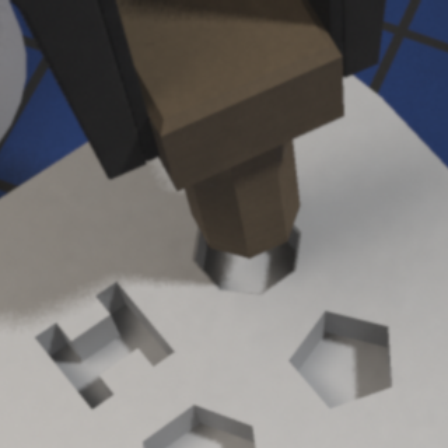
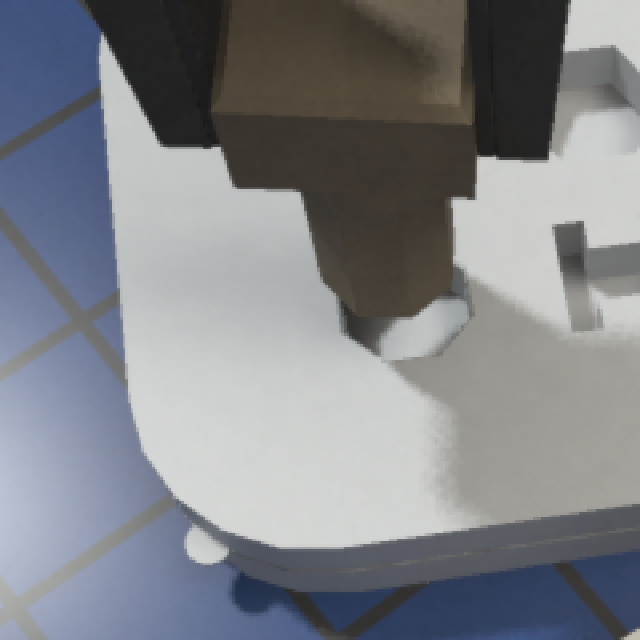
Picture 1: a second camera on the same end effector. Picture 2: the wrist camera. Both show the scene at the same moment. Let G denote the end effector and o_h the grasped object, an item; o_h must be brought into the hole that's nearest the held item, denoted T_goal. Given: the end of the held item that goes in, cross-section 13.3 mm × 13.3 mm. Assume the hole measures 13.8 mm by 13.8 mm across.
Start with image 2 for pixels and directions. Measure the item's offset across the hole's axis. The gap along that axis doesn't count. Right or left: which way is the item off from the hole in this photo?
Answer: It's off to the left.
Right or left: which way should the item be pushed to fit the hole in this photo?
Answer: It should be pushed to the right.
